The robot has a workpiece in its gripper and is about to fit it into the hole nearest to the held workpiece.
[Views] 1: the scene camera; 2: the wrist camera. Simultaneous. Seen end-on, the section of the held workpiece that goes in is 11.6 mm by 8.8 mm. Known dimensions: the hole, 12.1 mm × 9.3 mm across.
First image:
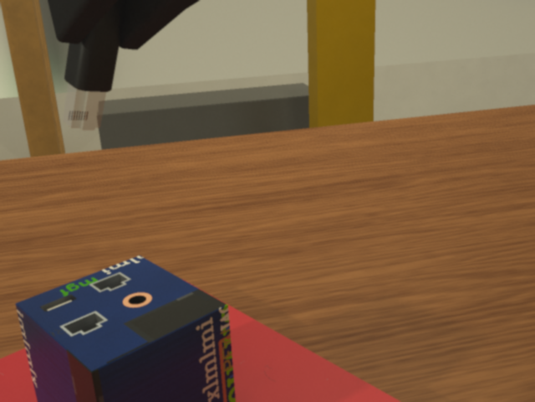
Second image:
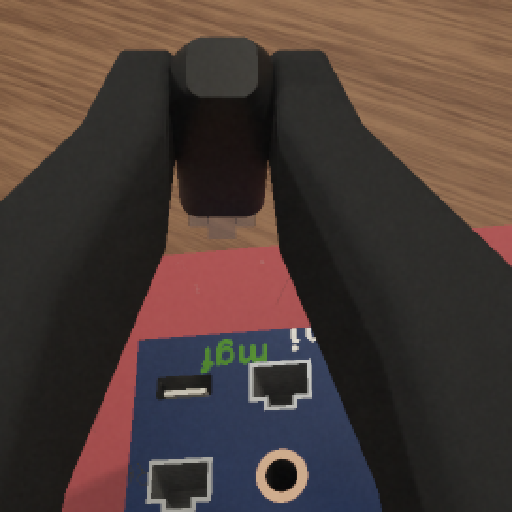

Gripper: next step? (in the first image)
Tilt the workpiece's top 16° left and 8° away from the camera, pivoting on its leading end. Move the workpiece 1 mm right and 3 mm toward the camera. Then guide it straight in.
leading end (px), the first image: (81, 124)
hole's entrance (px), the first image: (110, 281)
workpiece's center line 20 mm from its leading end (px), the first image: (89, 72)
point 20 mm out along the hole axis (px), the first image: (103, 236)
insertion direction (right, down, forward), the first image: [0.05, 0.93, 0.36]
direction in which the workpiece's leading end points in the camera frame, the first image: [-0.27, 0.89, 0.38]
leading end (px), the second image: (222, 209)
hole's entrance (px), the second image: (280, 380)
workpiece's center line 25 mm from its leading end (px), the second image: (222, 156)
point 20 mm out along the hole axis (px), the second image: (264, 338)
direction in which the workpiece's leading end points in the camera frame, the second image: [0.00, 0.49, 0.87]
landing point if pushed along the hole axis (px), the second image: (279, 367)
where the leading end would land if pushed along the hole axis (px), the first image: (106, 279)
